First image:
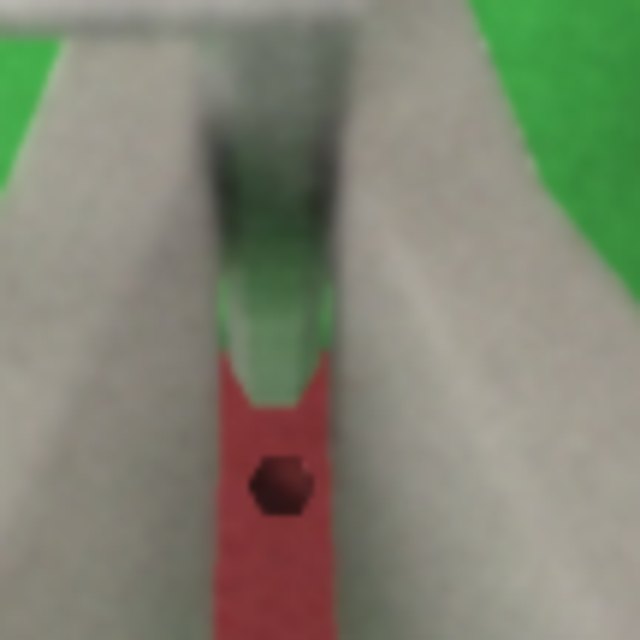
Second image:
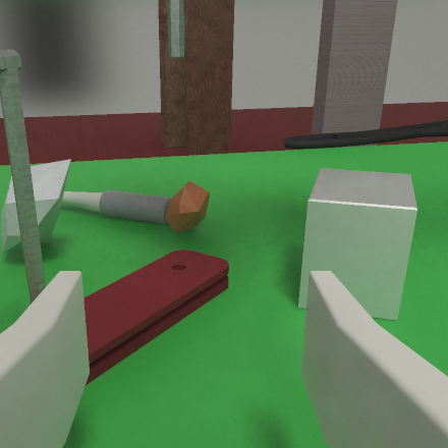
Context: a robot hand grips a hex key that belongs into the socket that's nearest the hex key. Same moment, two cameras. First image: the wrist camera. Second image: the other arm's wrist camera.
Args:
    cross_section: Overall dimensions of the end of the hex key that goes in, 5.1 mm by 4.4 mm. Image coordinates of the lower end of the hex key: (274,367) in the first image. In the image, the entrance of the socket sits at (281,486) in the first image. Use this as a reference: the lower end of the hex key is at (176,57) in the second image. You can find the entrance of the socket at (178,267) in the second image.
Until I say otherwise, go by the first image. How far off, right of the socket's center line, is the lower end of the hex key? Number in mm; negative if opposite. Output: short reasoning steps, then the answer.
Bottom at (274,367), socket at (281,486)
Gap along the axis ≈ 72.9 mm
Pushed straight in, it lands at (274,493)
Its miss has a component of 7.2 px left
Scale that way ≈ 11.93 px/mm
Offset = 7.2 / 11.93 = 0.6 mm
Final answer: -0.6

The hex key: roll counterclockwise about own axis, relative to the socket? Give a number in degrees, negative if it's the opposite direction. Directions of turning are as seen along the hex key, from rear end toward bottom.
0

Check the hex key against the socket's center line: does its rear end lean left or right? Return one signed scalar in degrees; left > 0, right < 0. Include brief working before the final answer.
Bottom at (274,367)
50 mm back along its center line: (274,186)
If it were straight, that would be at (274,186)
The difference has a component of 0.0 px right
At about 24.97 px/mm, that's 0.0 / 24.97 = 0.0 mm
Its rear end leans asin(0.0 / 50) = 0° that way
Final answer: 0

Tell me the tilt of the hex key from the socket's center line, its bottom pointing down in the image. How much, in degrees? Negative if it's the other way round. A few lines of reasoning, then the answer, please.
Bottom at (274,367)
50 mm back along its center line: (274,186)
If it were straight, that would be at (274,186)
The difference has a component of 0.0 px up in the image
At about 24.46 px/mm, that's 0.0 / 24.46 = 0.0 mm
Its rear end leans asin(0.0 / 50) = 0° that way
Final answer: 0
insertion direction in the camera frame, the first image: [0.00, 0.26, 0.96]
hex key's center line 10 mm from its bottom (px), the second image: (175,22)
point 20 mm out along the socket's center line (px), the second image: (178,216)
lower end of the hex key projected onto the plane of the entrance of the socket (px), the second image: (179,268)
